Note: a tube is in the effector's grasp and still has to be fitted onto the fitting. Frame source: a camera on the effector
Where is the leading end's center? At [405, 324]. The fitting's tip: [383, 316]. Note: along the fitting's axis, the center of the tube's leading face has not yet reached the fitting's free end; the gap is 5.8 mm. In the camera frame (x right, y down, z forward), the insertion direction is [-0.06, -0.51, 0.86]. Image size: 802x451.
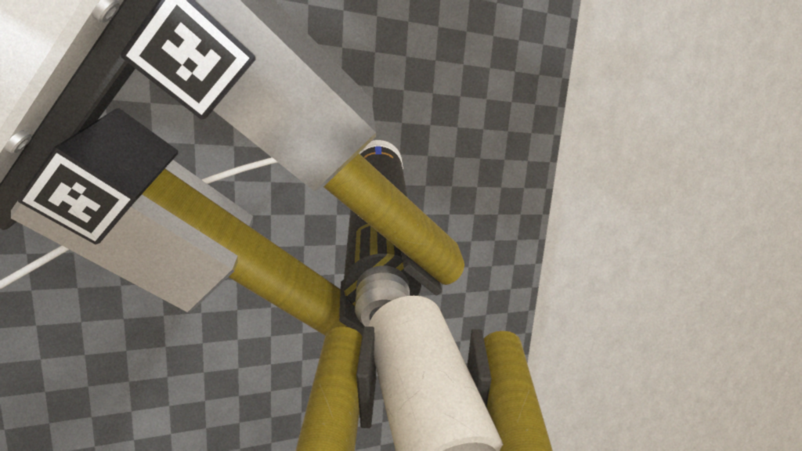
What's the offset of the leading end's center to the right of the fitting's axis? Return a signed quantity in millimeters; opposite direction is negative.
5.5

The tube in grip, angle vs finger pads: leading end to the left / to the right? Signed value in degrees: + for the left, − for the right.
16

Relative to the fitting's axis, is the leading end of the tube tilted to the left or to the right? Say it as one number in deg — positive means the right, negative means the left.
-10

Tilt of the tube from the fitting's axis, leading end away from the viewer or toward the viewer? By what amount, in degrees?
1 degree toward

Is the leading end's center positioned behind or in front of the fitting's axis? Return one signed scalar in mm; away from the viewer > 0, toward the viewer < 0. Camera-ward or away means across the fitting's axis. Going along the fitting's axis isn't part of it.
-2.2

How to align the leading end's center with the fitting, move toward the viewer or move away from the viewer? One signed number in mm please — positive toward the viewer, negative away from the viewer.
-2.2
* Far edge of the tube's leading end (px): [406, 351]
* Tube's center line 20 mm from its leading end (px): [427, 388]
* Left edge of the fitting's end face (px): [361, 318]
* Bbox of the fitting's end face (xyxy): [361, 299, 406, 333]
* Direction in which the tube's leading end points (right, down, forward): [-0.24, -0.50, 0.83]
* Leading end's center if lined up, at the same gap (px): [384, 332]
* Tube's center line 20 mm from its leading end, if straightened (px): [411, 390]
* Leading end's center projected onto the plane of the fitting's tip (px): [403, 309]
